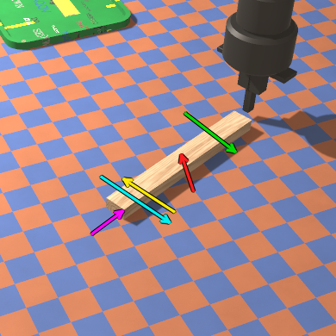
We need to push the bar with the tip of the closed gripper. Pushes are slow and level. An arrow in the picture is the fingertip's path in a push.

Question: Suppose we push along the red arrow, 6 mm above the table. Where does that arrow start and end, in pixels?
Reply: From [193, 190] to [181, 155]

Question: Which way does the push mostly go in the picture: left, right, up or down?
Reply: up

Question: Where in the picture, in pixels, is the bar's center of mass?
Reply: [182, 161]

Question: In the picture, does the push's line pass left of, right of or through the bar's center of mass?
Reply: Through it

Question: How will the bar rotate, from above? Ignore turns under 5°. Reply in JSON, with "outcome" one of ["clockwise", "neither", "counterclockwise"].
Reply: {"outcome": "neither"}
